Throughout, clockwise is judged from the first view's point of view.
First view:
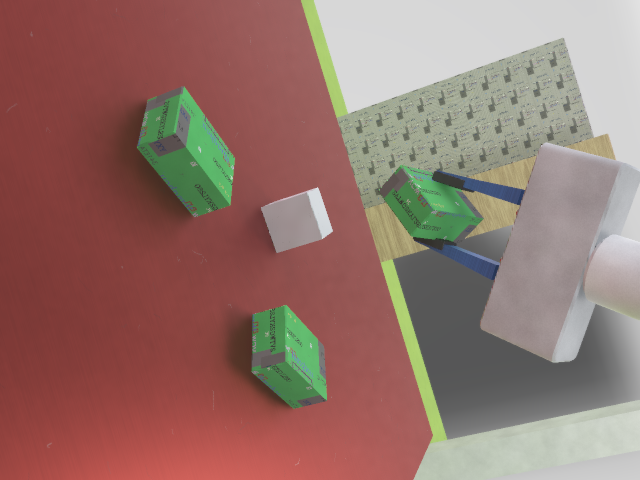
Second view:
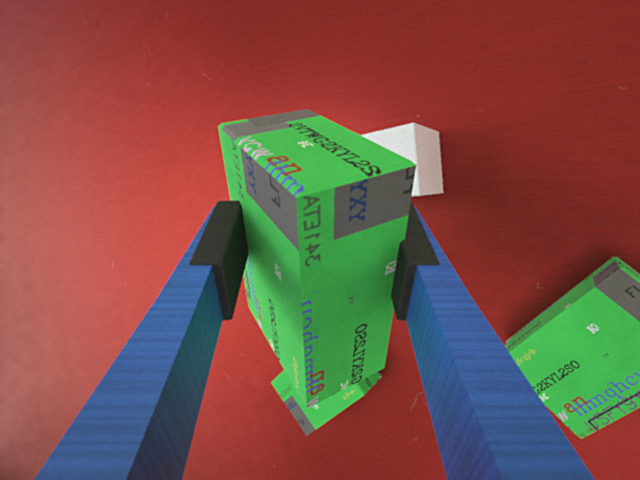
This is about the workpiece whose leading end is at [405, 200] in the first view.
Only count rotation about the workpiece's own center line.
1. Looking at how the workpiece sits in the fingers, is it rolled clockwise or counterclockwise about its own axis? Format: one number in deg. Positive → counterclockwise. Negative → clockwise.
-29
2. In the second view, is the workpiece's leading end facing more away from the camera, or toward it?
away
